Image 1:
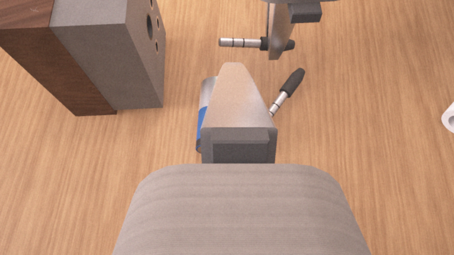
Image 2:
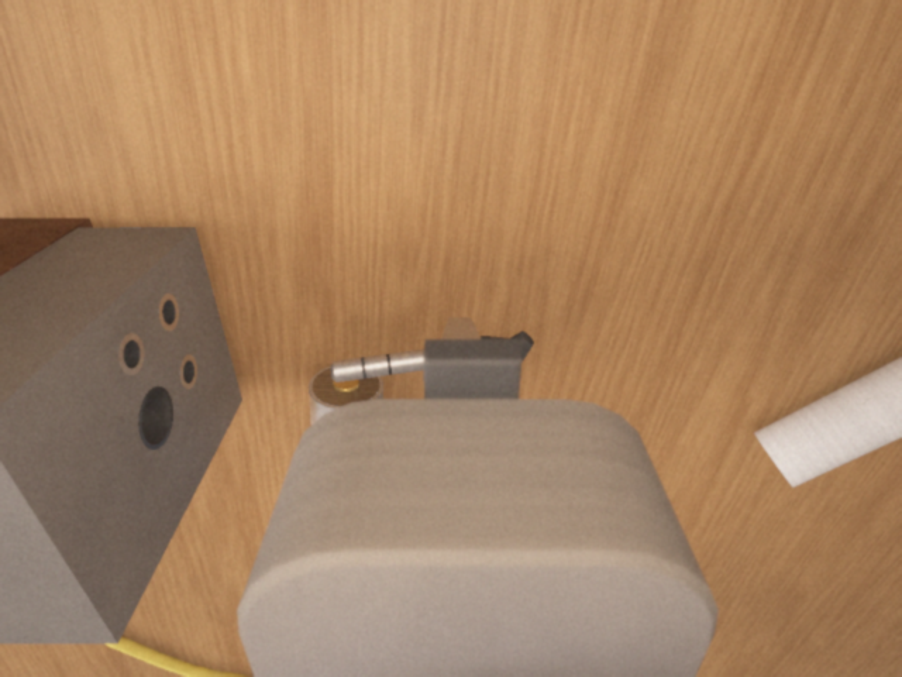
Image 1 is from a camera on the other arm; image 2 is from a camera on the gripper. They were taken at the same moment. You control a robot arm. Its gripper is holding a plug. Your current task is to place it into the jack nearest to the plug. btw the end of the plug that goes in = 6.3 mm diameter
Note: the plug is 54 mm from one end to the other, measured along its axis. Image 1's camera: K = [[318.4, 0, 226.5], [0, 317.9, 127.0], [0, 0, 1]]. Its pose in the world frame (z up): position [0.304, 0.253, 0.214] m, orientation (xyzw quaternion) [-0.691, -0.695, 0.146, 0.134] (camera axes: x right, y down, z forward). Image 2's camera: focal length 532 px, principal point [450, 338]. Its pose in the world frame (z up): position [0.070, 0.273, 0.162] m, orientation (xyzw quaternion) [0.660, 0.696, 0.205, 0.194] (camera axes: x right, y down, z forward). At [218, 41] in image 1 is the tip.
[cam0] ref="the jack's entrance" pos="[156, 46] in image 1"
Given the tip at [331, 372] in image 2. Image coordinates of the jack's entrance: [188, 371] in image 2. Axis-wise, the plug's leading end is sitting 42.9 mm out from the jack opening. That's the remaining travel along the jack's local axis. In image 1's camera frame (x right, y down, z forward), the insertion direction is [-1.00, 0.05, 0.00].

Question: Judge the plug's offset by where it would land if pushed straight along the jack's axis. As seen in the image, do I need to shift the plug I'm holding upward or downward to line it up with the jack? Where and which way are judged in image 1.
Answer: downward
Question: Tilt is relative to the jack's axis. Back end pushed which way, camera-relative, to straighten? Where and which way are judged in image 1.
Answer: Toward the camera.
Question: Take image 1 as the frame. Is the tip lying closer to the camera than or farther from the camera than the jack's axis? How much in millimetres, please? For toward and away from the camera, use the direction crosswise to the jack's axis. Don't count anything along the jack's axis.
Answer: 0.5 mm closer
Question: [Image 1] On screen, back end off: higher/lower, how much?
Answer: Lower, 5°
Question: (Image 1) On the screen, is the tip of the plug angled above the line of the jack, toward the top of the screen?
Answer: Yes
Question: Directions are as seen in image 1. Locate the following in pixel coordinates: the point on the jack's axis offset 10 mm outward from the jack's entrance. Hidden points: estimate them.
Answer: [171, 46]
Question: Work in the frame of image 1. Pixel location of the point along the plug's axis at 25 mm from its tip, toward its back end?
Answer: [254, 43]
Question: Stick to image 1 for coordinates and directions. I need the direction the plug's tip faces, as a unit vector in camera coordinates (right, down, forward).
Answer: [-0.98, 0.01, -0.18]
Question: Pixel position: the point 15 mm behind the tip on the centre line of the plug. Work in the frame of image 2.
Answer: [382, 365]
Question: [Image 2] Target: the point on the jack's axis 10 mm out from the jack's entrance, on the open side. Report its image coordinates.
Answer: [222, 371]
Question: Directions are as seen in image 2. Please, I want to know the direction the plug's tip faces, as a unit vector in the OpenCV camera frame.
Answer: [-0.98, 0.13, -0.13]
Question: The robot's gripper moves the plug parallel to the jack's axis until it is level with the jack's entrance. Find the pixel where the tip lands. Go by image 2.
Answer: [186, 372]
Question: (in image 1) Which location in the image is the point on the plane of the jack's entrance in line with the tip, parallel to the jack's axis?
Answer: [156, 44]
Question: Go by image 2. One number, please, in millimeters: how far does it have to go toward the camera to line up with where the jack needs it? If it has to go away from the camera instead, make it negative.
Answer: -1.4 mm
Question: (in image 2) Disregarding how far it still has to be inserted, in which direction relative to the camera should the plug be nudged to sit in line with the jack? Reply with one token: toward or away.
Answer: away
